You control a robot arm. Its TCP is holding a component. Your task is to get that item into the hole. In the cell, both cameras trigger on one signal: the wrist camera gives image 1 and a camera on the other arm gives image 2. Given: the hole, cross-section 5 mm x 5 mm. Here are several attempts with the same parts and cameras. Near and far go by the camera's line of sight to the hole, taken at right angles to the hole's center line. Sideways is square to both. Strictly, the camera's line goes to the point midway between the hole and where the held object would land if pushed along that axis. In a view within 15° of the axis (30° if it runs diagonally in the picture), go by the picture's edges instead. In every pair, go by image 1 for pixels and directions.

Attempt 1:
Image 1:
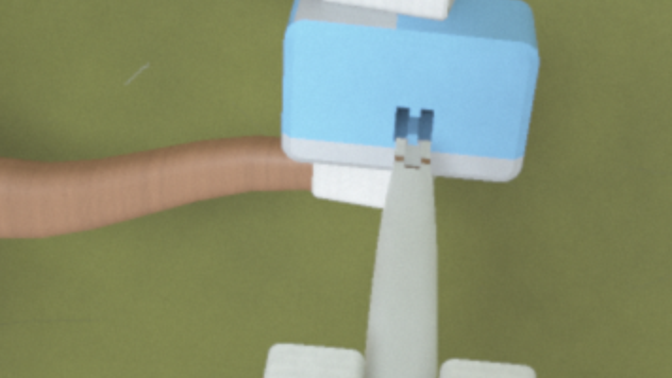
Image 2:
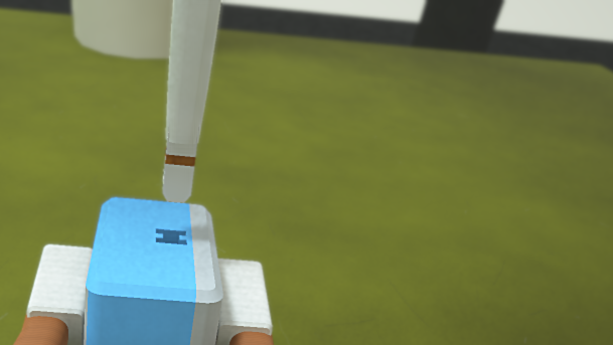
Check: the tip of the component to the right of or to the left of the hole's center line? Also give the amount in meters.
0.0000 m
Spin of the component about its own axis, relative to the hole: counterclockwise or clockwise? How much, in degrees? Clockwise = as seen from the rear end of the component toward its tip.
0°
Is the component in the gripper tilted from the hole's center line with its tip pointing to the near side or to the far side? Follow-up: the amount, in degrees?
0°
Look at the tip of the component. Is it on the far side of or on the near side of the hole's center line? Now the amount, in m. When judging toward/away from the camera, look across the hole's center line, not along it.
0.0000 m
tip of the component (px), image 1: [412, 149]
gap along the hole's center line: 0.0066 m

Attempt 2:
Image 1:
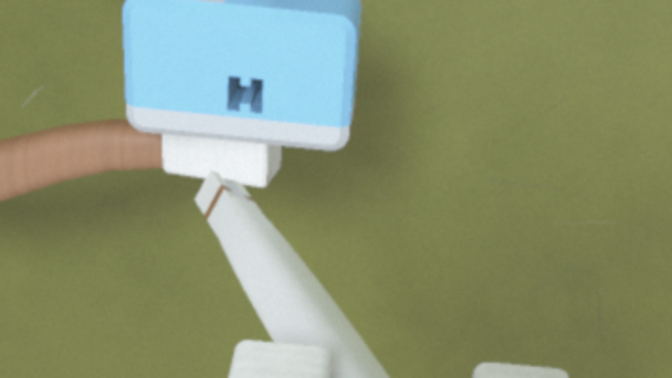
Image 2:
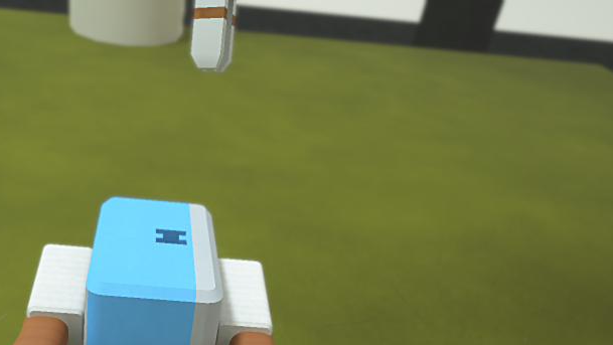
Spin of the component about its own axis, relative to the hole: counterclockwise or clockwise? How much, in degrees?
clockwise, 28°
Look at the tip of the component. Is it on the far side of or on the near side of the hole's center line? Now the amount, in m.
far side, 0.0028 m
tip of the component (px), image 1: [214, 186]
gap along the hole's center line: 0.0264 m

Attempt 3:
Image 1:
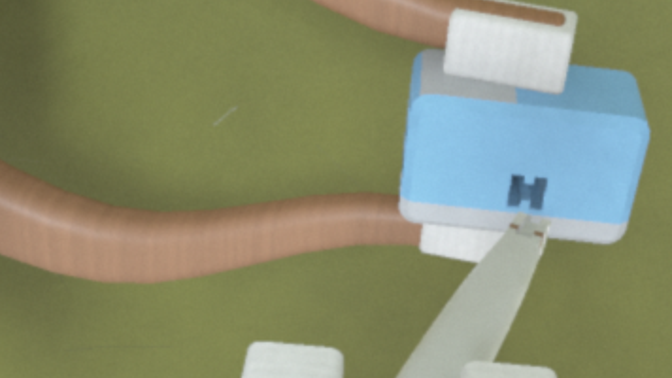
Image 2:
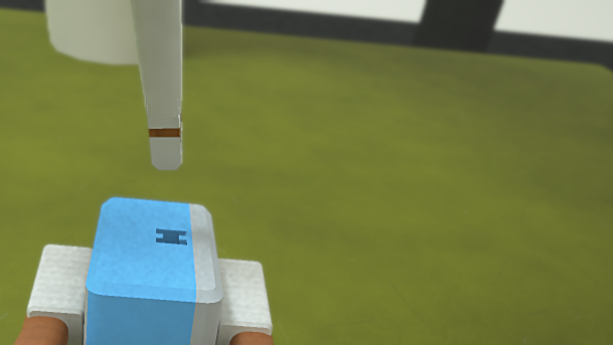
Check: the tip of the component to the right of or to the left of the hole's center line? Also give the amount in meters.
right, 0.0004 m
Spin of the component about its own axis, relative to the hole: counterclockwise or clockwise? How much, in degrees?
clockwise, 4°
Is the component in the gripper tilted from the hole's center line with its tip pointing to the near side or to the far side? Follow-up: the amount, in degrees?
far side, 13°
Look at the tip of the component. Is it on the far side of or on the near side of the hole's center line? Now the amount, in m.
near side, 0.0016 m
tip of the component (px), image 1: [533, 227]
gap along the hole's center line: 0.0120 m

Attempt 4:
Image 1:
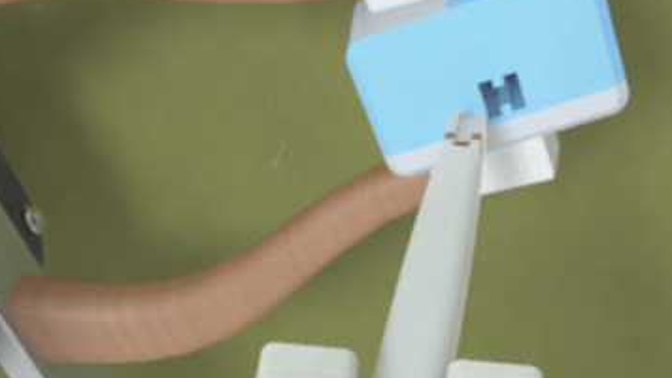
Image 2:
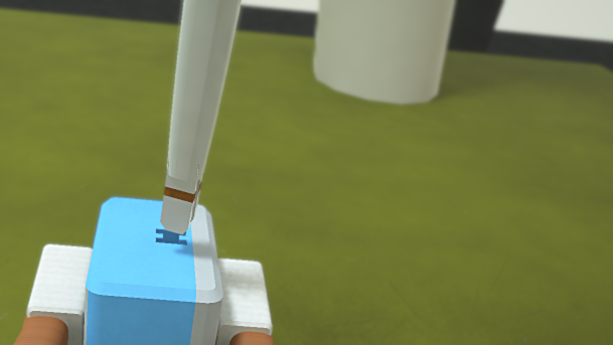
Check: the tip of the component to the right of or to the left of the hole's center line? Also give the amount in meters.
left, 0.0042 m
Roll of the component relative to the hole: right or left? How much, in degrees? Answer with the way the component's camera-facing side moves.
right, 17°
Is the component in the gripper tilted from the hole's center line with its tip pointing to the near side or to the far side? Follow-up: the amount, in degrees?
near side, 4°
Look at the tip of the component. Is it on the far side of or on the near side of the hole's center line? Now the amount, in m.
far side, 0.0015 m
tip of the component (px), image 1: [469, 122]
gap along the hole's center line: 0.0037 m

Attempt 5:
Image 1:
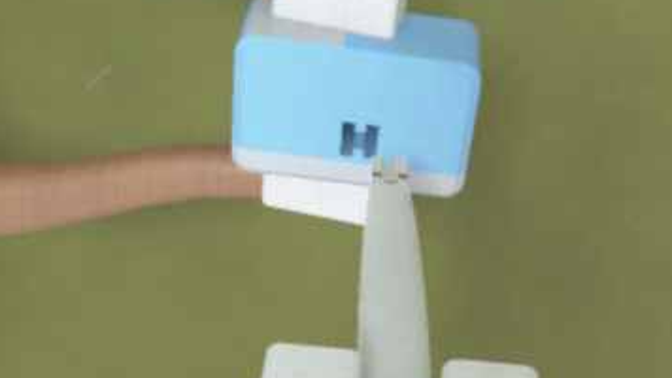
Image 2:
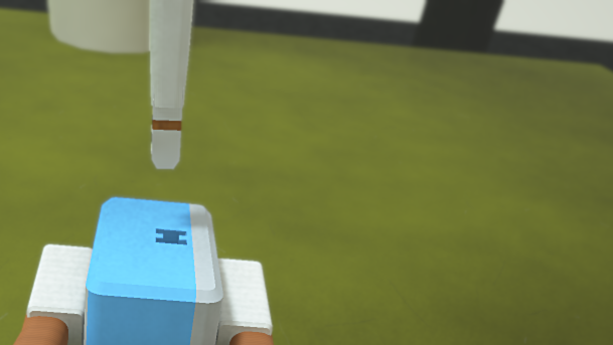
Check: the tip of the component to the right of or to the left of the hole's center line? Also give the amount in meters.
right, 0.0041 m
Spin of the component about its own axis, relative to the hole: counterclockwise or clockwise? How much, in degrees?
counterclockwise, 2°
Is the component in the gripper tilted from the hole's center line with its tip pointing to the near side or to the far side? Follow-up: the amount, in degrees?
far side, 3°
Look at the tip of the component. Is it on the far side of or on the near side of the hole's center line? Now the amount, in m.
near side, 0.0020 m
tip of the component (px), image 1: [387, 167]
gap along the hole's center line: 0.0102 m

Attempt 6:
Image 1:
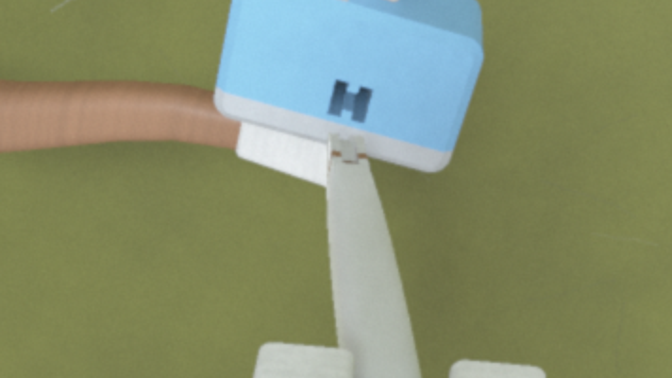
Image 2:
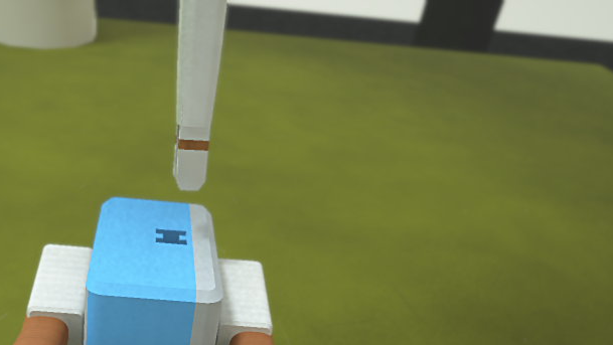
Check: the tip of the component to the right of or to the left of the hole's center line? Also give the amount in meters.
left, 0.0001 m
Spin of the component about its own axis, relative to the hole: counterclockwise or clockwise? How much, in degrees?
counterclockwise, 6°
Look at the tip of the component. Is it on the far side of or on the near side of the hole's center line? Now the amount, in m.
far side, 0.0018 m
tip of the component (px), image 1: [342, 143]
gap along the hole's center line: 0.0085 m
